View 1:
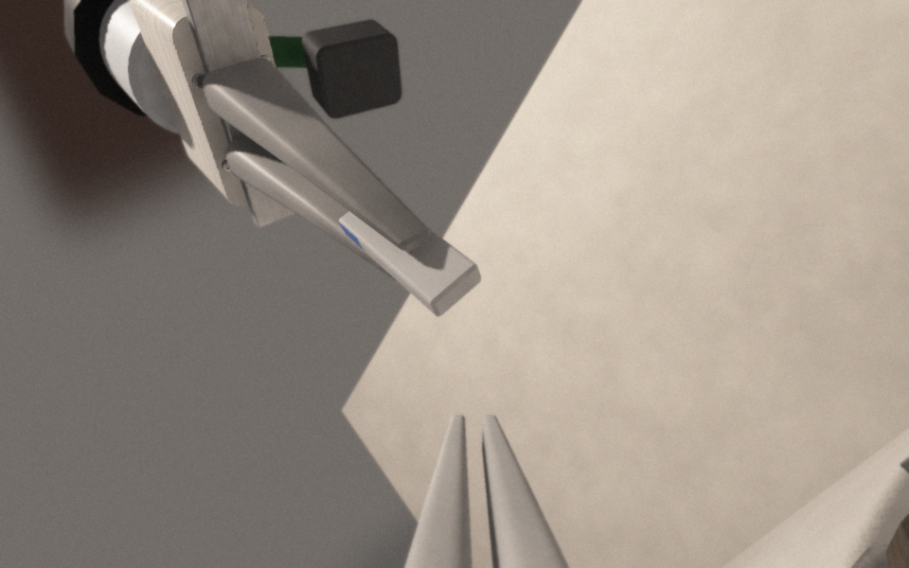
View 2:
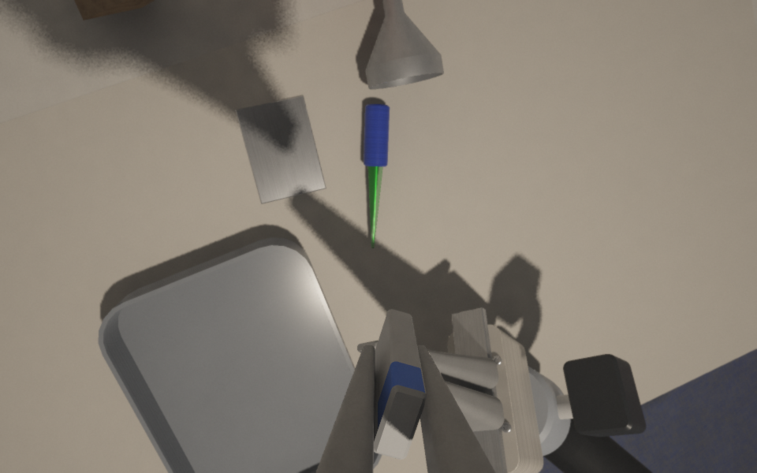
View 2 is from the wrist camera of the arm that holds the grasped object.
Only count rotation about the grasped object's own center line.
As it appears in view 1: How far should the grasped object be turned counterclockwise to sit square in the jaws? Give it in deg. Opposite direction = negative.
-16.7
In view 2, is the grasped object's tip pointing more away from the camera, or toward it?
away
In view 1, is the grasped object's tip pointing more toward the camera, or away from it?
toward
